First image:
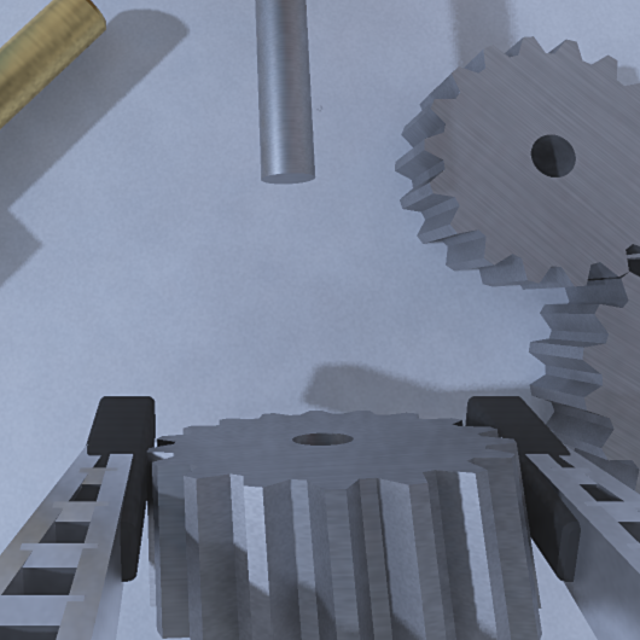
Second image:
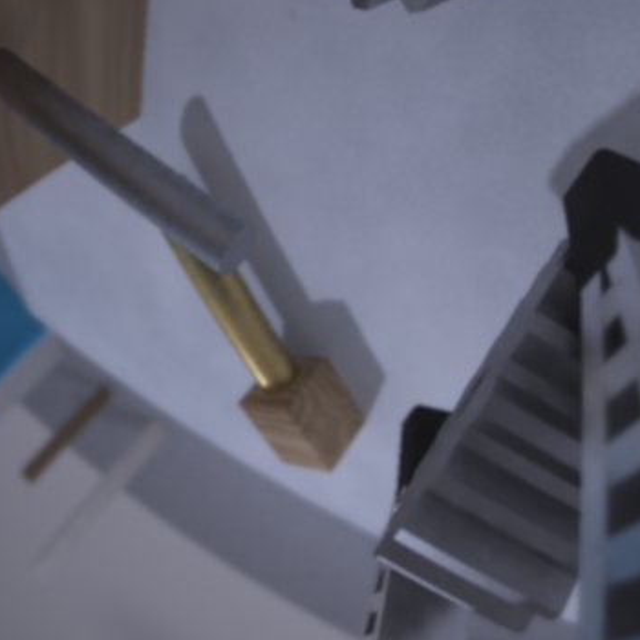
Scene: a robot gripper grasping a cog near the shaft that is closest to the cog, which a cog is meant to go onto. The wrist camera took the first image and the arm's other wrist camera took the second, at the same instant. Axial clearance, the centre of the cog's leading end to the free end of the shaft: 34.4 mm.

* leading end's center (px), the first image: (322, 439)
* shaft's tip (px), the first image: (288, 178)
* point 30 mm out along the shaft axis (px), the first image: (297, 403)
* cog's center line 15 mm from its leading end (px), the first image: (333, 569)
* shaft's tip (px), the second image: (238, 250)
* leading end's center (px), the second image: (473, 391)
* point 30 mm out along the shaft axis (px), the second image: (435, 381)
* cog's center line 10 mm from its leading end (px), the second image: (545, 433)
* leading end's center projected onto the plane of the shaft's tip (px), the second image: (238, 236)
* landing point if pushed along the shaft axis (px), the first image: (309, 177)

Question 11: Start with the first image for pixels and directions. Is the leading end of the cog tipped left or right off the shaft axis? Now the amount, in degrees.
left, 2°

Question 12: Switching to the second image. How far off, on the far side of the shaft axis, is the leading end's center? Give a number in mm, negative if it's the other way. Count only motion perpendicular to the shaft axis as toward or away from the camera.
-2.6

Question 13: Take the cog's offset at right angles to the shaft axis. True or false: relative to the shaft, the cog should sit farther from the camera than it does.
True
